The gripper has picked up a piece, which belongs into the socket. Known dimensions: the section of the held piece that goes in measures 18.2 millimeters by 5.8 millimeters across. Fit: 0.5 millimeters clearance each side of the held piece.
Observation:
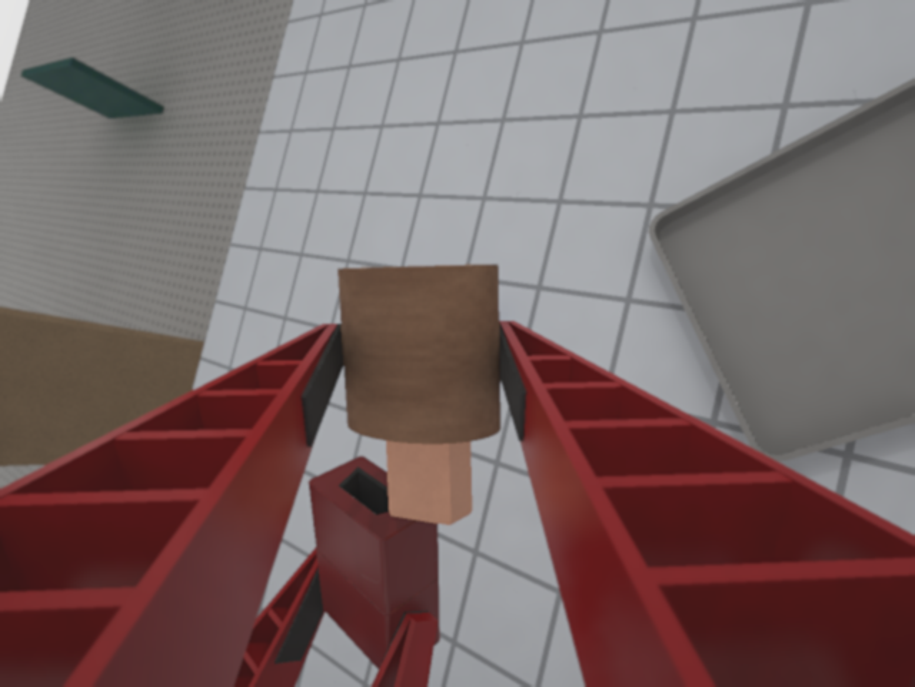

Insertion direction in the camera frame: [0.00, 0.94, 0.35]
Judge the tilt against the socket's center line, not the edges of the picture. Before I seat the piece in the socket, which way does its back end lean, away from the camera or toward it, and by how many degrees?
Away from the camera, by 11.8 degrees.
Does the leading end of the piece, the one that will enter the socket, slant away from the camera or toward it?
toward
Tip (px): (425, 514)
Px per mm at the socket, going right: 4.4
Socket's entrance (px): (370, 492)
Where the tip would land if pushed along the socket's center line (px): (426, 533)
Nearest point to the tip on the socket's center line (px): (369, 474)
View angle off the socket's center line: 54.1°
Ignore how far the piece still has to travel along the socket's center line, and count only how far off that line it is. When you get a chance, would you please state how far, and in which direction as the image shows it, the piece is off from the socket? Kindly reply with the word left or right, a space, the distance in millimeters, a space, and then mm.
right 11.6 mm
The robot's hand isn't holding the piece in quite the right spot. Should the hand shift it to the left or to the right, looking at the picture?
It should shift it to the left.
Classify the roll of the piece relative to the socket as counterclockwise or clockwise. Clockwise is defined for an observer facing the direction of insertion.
Counterclockwise
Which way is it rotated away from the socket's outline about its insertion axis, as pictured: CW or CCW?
CCW
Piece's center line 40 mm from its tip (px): (417, 318)
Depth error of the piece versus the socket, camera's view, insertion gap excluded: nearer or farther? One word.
nearer
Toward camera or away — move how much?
15.6 mm away from the camera.
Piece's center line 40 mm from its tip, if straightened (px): (420, 328)
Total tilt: 11.8°
